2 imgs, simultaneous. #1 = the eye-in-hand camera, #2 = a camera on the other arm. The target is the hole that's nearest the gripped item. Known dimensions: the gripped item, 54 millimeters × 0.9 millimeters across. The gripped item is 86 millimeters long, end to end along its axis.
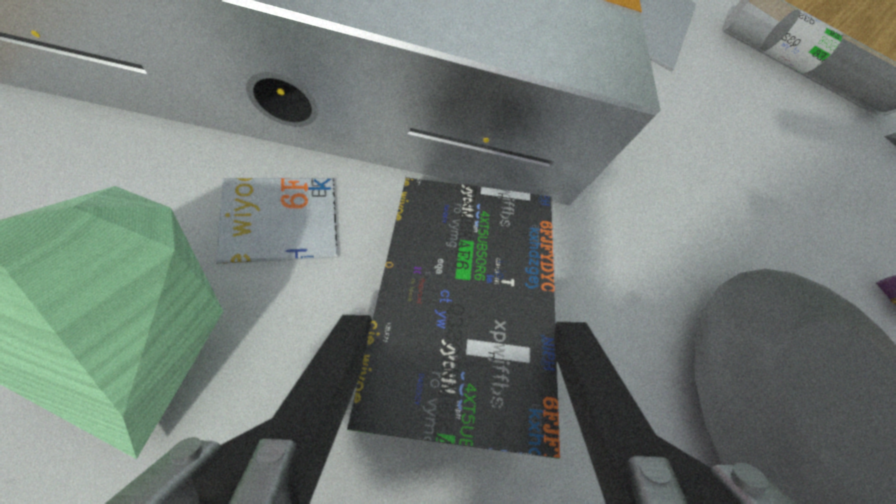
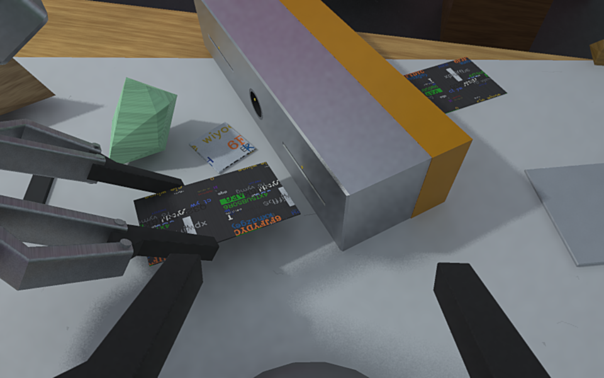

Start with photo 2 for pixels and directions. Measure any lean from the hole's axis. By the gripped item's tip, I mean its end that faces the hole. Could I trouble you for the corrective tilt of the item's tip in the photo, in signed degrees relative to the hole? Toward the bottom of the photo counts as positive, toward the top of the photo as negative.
-5°
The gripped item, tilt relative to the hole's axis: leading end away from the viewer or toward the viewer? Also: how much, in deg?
3° away
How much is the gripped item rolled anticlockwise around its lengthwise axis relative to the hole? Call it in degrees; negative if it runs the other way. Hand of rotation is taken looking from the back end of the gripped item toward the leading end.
10
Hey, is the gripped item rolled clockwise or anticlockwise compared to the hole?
Anticlockwise
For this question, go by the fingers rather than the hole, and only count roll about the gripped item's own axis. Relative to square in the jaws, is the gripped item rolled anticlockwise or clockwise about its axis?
Clockwise
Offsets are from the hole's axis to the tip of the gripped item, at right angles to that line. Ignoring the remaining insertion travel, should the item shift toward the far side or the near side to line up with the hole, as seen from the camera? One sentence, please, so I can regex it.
It should shift toward the near side.
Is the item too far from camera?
Yes
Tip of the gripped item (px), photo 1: (478, 187)
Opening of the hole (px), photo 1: (482, 147)
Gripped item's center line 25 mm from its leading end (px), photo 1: (472, 243)
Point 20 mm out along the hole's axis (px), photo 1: (479, 191)
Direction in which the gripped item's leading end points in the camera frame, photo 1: [0.11, -0.84, 0.53]
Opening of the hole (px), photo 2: (302, 171)
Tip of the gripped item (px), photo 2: (282, 186)
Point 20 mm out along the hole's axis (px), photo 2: (273, 184)
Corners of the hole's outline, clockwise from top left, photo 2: (283, 142), (324, 202), (324, 204), (283, 144)
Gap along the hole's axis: 15 mm
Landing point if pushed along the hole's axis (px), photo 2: (303, 177)
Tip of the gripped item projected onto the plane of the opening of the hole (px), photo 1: (480, 156)
